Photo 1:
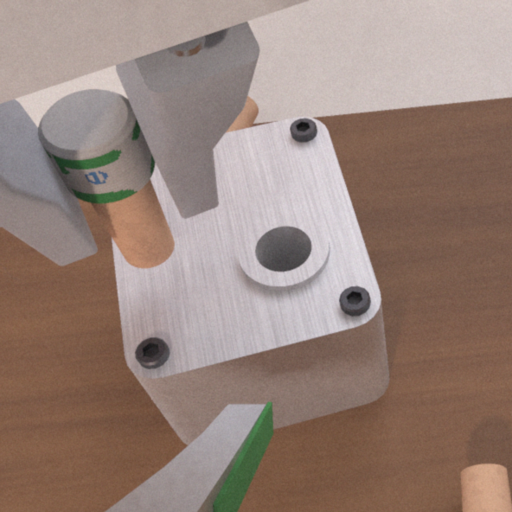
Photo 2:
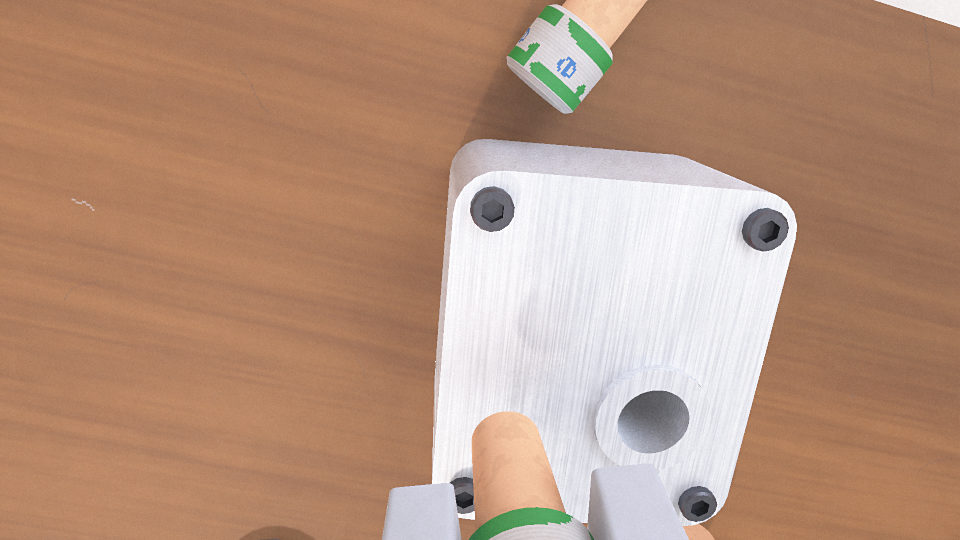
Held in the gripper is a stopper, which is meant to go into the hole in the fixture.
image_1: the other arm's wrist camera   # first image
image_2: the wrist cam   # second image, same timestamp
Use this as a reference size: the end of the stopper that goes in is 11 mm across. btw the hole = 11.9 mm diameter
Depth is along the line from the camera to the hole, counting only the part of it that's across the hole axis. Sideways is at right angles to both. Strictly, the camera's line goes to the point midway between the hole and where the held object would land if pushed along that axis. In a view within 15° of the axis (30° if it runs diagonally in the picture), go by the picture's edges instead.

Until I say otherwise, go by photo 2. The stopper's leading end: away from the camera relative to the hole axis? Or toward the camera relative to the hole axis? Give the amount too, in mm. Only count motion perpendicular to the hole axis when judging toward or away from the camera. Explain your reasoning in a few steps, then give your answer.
Photo 2: tip at [505, 441], hole at [653, 422]
Photo 1: tip at [148, 247], hole at [283, 248]
Let g be the gap along the axis, d the offset away from photo 2's camera, and s the offset to the right in photo 2
s ≈ -22.2 mm
In photo 2 it looks -7.1 mm out along the axis: 0.61 g + 0.78 d + 0.13 s = -7.1
In photo 1 it looks 6.8 mm out along the axis: 0.61 g - 0.72 d + 0.33 s = 6.8
Solving: g = 8.7 mm, d = -12.2 mm
=> toward, 12.2 mm
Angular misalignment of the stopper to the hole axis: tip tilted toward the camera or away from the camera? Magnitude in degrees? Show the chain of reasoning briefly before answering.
If it were straight, the stopper would be seen about 35° from end-on
It's seen about 35° from end-on
Its tail end leans 35 - 35 = 0°
=> 0°
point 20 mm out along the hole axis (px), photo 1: [266, 185]
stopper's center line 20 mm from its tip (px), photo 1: [115, 180]
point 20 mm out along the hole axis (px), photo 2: [702, 507]
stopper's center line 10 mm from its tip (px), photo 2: [514, 486]
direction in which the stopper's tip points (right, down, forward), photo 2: [-0.07, -0.33, 0.94]
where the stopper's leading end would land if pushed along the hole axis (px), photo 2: [500, 408]
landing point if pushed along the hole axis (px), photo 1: [162, 273]
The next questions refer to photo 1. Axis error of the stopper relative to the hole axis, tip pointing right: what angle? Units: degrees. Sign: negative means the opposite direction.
-1
